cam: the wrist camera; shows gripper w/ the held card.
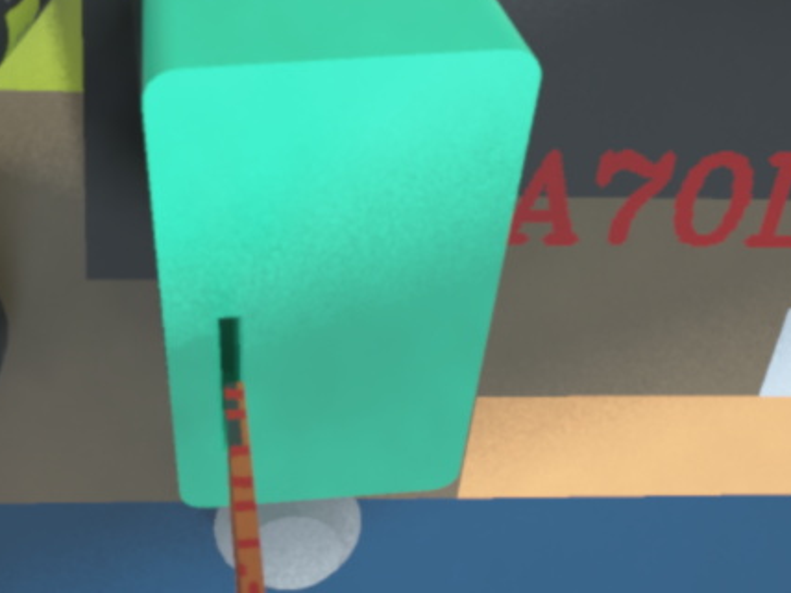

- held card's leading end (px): (236, 448)
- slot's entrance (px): (231, 387)
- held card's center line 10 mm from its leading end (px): (243, 527)
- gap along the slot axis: 0.0090 m
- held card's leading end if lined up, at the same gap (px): (237, 449)
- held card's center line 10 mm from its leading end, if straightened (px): (243, 527)
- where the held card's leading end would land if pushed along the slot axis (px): (230, 387)

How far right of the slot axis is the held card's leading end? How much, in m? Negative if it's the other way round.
-0.0001

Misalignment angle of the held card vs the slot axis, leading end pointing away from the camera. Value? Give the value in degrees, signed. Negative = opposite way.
0

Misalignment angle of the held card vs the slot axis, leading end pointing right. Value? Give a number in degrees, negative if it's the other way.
0
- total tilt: 0°
